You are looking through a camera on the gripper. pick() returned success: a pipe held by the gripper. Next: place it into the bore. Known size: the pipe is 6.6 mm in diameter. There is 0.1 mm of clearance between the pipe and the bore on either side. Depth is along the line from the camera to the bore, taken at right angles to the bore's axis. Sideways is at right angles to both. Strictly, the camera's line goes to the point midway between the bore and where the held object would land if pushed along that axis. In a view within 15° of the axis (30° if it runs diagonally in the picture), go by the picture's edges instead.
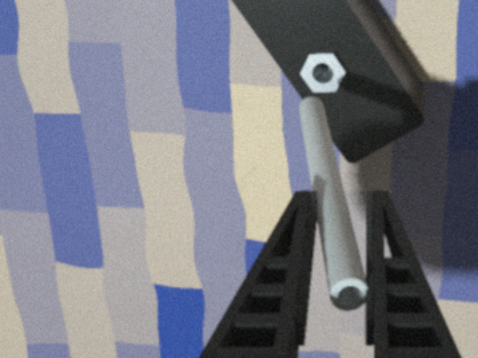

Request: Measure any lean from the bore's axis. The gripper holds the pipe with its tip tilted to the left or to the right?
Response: The tip is tilted to the left.
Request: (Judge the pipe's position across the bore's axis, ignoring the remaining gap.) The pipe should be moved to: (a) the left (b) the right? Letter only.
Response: a
